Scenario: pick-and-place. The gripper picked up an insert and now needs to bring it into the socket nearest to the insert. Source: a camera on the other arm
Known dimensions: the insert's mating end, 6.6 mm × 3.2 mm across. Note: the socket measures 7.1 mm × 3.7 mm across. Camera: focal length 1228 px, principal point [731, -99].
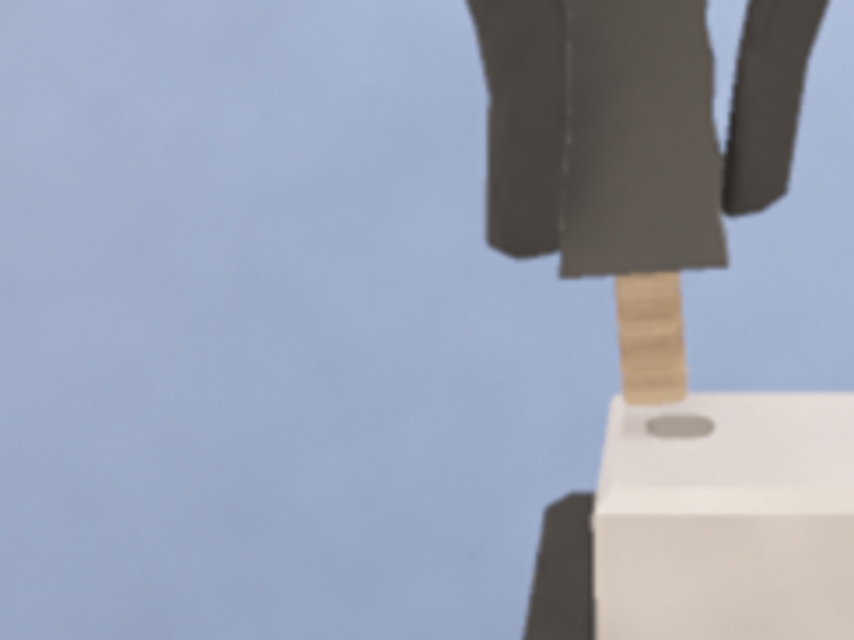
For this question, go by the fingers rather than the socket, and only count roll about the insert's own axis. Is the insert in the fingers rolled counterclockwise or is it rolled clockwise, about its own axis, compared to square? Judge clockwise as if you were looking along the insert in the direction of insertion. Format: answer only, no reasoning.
Clockwise
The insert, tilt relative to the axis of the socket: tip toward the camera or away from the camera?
Toward
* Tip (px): [655, 398]
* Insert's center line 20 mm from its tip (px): [641, 201]
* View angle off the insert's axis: 64.9 degrees
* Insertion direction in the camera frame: [0.00, 0.98, 0.20]
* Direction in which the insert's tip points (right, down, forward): [0.07, 1.00, 0.06]
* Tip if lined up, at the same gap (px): [679, 397]
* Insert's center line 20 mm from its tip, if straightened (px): [653, 211]
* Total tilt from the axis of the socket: 9.0 degrees
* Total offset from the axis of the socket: 2 mm
